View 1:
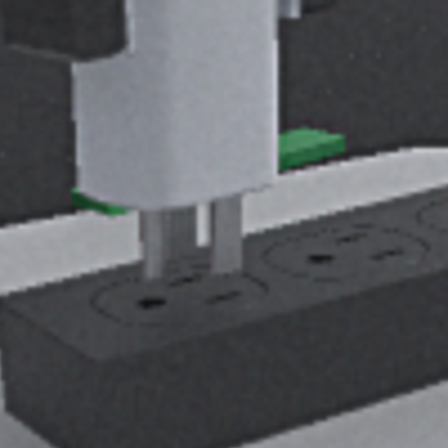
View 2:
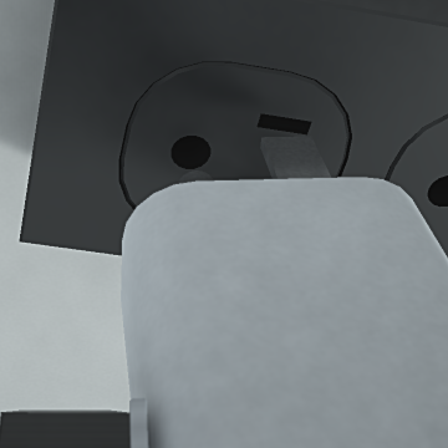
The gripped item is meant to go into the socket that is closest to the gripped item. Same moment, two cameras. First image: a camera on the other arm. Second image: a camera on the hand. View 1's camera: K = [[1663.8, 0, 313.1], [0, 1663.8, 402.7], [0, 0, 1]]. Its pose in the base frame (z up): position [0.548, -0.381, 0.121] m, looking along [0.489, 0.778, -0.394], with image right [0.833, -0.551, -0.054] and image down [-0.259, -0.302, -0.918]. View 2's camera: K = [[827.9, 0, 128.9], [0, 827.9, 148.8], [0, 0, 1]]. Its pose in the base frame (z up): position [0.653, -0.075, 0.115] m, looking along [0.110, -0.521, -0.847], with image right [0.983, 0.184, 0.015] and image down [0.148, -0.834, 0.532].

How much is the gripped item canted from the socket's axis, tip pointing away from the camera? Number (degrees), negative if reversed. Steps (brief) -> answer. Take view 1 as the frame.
If it were straight, the gripped item would be seen about 72° from end-on
It's seen about 73° from end-on
Its rear end leans 73 - 72 = 1° further from the camera, so its tip points nearer to the camera
Final answer: -1
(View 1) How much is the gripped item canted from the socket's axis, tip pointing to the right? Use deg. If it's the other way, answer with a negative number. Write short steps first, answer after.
Tip at [181, 272]
30 mm back along its center line: [176, 103]
If it were straight, that would be at [166, 104]
The difference has a component of 10.7 px to the right
At about 5.88 px/mm, that's 10.7 / 5.88 = 1.8 mm
Its rear end leans asin(1.8 / 30) = 3° that way, so its tip points to the left
Final answer: -3
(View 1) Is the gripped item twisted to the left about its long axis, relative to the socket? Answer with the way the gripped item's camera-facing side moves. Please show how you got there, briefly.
Across its tip, its midline runs from [144, 281] to [216, 263]
Matched to the socket, that would run from [140, 279] to [221, 264]
So it's rolled about 9° to the right
Final answer: no
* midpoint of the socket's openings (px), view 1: [179, 295]
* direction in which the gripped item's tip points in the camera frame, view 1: [0.00, 0.93, 0.37]
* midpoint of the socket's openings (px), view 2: [233, 159]
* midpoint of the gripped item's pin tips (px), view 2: [239, 182]
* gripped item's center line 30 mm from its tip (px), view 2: [296, 358]
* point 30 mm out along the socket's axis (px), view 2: [269, 317]
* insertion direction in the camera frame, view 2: [-0.01, -0.53, 0.85]
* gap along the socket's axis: 4.4 mm
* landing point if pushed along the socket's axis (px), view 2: [235, 163]
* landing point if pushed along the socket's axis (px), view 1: [183, 295]
